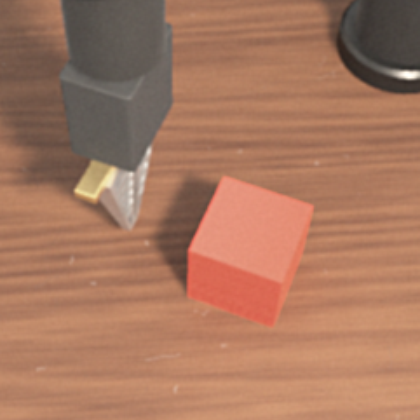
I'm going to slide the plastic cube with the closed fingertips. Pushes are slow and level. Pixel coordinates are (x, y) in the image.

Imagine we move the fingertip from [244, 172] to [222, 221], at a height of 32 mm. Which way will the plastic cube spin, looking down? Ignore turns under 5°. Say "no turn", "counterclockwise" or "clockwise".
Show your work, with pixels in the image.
In the image, it goes mostly down.
The center of mass is at [248, 252]. Projected to the push's height, it's at [249, 248].
The push's line passes left of the center of mass.
Pushing down, left of the center of mass, turns it counterclockwise.
Answer: counterclockwise
